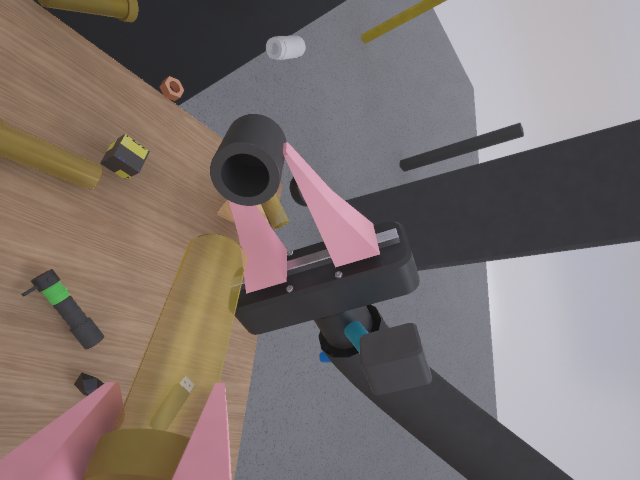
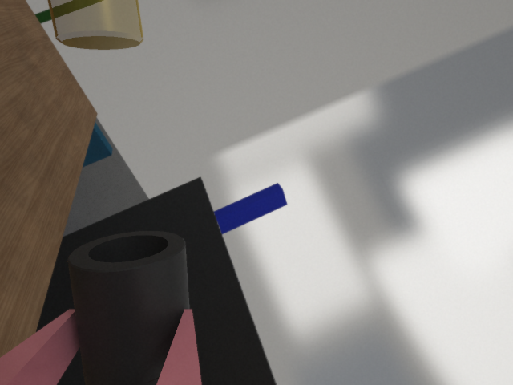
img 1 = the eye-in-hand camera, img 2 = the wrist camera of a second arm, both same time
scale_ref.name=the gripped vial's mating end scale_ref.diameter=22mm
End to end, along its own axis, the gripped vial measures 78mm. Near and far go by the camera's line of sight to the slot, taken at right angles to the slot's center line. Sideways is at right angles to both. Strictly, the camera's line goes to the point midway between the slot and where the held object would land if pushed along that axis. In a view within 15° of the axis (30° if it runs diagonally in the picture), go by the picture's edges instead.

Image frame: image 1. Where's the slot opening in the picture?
[245, 176]
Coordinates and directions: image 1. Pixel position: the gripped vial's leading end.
[217, 254]
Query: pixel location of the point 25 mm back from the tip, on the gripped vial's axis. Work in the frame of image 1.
[200, 308]
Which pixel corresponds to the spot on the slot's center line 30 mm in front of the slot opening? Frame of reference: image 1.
[233, 208]
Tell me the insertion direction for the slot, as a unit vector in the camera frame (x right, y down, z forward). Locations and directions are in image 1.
[0.01, -0.59, 0.81]
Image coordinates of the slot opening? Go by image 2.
[130, 247]
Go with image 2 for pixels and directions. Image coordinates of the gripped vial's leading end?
[102, 43]
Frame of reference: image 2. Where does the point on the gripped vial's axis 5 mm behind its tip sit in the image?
[99, 23]
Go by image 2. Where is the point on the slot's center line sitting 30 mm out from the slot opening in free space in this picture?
[120, 152]
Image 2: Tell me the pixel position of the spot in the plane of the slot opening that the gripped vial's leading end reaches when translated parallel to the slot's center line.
[123, 248]
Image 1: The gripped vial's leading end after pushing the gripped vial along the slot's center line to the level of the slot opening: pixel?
[243, 179]
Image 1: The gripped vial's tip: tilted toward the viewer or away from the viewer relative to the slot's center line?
Toward
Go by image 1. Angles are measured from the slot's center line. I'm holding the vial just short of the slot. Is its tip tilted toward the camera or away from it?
Toward the camera.
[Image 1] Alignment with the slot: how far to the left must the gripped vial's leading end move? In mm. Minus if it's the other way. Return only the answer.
0
